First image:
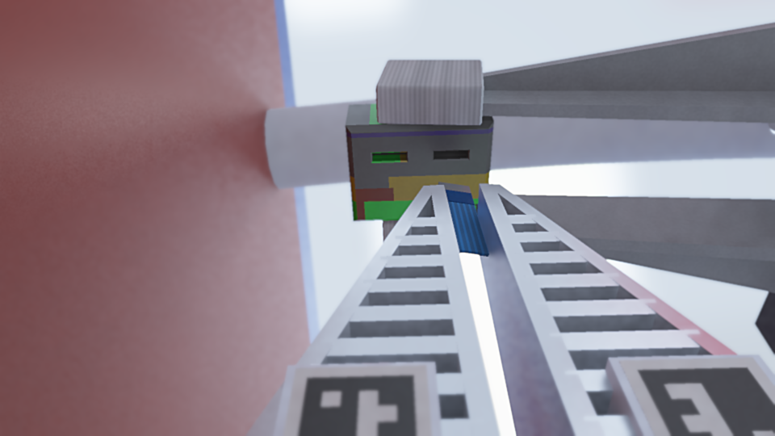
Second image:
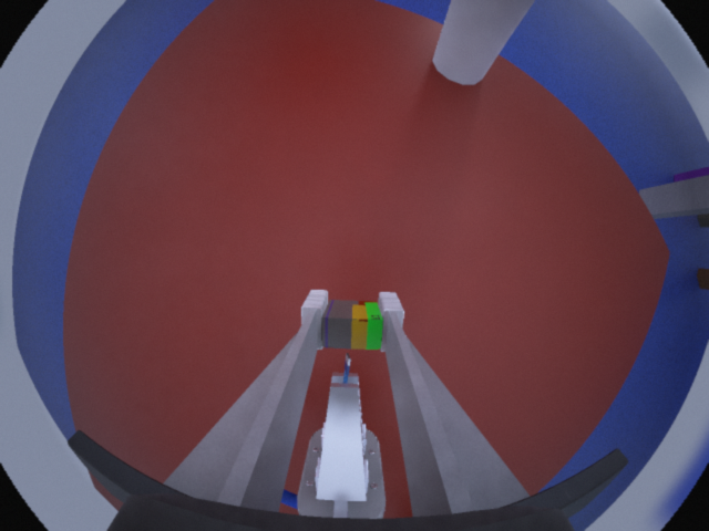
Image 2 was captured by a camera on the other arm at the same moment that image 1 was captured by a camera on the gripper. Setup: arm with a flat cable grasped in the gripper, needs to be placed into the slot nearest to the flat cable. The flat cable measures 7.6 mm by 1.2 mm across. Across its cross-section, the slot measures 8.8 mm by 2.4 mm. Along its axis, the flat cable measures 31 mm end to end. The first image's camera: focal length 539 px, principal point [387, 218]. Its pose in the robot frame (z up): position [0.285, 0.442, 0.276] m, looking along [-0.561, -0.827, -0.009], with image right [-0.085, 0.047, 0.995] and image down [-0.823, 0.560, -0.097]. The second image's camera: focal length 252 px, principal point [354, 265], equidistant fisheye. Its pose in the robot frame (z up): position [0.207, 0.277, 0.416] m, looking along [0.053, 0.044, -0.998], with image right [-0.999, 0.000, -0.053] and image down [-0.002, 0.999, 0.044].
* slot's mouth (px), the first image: [450, 155]
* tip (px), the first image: [453, 186]
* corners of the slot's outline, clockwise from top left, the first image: [433, 151], [468, 150], [468, 159], [433, 160]
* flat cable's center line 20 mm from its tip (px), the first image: [462, 224]
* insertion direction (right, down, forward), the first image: [0.00, -0.53, 0.85]
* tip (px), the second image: [348, 355]
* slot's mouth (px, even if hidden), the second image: [340, 341]
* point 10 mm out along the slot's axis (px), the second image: [340, 358]
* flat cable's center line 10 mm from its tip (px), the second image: [346, 371]
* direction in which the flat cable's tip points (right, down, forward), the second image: [0.12, -0.99, -0.09]
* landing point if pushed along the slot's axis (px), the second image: [348, 341]
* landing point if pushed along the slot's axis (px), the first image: [450, 170]

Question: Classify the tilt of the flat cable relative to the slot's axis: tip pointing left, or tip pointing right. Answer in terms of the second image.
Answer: right

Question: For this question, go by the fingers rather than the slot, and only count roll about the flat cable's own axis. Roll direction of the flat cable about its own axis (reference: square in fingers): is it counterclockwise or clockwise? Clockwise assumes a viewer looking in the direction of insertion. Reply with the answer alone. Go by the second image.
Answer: clockwise

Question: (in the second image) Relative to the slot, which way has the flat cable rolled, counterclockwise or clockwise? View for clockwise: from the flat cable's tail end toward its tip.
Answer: clockwise

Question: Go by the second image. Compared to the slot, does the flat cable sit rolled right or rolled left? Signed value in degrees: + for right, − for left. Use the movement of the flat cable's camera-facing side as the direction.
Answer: 11

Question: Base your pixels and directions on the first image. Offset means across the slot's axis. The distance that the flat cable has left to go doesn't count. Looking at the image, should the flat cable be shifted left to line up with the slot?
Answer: No

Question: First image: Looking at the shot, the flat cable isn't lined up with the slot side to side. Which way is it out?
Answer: Left
